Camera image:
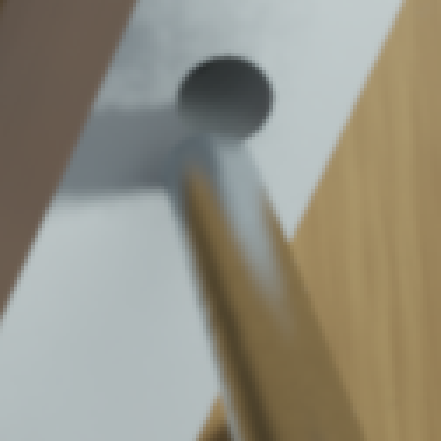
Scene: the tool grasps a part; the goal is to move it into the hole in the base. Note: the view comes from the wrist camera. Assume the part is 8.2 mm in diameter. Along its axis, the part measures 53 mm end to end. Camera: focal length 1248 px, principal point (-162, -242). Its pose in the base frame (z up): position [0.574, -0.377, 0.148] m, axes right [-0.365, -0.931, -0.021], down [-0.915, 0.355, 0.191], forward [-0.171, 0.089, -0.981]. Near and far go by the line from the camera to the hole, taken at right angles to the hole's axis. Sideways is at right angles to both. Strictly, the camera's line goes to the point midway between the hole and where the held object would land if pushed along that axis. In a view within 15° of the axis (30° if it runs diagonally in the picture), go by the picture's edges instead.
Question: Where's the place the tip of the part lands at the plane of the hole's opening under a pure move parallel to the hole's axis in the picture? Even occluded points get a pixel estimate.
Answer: (198, 149)
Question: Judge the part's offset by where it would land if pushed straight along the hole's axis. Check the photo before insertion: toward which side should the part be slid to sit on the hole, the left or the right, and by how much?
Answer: The right, 4.3 mm
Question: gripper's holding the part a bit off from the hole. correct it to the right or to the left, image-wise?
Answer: to the right
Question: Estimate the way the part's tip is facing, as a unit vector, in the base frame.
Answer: [0.12, -0.09, -0.99]
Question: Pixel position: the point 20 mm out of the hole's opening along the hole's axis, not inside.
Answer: (302, 225)
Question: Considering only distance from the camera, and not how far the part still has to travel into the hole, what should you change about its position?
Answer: Move it closer to the camera
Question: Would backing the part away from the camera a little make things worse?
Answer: Yes
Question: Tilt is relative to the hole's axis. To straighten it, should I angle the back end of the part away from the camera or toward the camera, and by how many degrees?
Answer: Toward the camera, 6 degrees
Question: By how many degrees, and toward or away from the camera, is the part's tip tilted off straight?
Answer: 6 degrees, toward the camera.
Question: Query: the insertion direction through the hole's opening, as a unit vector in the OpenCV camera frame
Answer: [0.02, -0.19, 0.98]
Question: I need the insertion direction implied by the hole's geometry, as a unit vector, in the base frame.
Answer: [0.00, 0.00, -1.00]
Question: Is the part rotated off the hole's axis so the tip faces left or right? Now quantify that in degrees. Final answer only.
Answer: 6° right
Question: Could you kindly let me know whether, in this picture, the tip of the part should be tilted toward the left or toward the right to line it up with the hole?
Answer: The tip should be tilted toward the left.
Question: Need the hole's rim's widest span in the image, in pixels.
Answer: 99
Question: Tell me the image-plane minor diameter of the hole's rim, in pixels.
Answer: 89
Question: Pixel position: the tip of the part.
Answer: (209, 172)
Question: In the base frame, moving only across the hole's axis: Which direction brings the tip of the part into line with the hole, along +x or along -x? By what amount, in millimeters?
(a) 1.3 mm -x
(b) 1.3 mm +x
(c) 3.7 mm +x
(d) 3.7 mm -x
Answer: c
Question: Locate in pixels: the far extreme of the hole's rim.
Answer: (247, 139)
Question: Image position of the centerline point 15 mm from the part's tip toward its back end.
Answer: (252, 299)
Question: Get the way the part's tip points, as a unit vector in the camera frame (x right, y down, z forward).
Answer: [0.06, -0.33, 0.94]
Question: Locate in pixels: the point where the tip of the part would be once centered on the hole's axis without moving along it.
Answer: (237, 121)
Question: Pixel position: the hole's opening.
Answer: (225, 100)
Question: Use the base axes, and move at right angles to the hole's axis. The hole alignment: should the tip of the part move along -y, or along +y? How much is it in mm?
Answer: 3.8 mm -y
